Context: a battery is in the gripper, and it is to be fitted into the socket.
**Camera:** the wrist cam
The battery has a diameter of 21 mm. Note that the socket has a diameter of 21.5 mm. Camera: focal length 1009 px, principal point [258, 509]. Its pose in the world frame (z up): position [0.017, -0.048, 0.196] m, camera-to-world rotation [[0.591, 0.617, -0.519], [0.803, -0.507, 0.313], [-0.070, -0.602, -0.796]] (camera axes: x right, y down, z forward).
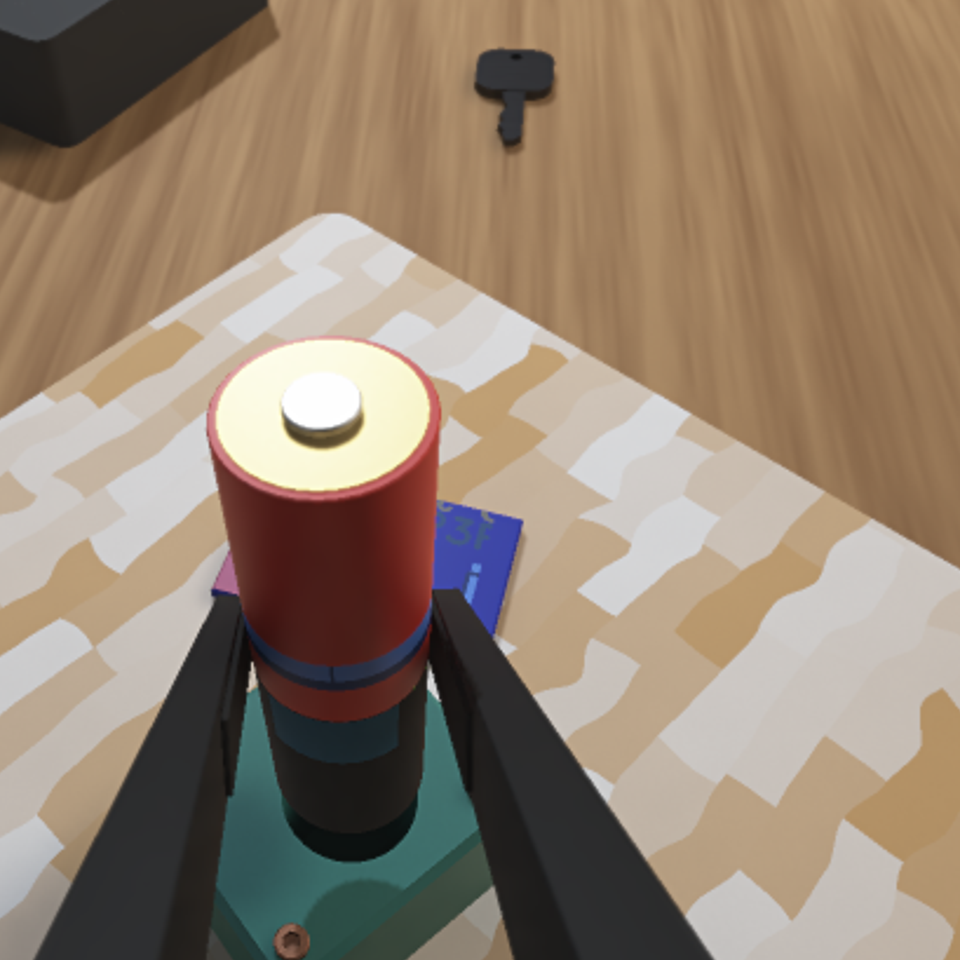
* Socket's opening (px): [349, 793]
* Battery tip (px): [348, 762]
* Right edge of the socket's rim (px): [417, 795]
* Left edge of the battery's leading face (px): [275, 761]
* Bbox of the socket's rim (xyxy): [281, 730, 417, 862]
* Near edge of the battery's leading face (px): [348, 834]
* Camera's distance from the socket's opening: 16.6 cm
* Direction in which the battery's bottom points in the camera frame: [0.10, 0.64, 0.76]
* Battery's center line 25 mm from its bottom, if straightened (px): [348, 680]
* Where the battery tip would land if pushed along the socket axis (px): [348, 808]

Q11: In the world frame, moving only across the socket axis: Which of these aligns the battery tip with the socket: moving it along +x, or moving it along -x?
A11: -x

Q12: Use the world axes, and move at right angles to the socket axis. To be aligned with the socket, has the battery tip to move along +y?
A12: Yes

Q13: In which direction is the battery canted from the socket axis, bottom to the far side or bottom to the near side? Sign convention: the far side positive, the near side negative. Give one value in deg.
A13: -2.8

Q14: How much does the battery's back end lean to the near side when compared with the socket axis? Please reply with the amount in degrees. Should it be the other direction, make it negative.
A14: -2.8

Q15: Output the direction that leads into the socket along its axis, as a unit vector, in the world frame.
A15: [0.00, 0.00, -1.00]

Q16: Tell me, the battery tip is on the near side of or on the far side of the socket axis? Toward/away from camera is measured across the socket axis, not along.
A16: Near side

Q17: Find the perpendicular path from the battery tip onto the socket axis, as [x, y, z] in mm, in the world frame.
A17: [-1.8, 1.6, 0.0]

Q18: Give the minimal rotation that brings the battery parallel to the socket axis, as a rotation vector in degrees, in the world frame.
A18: [0, 3, 0]
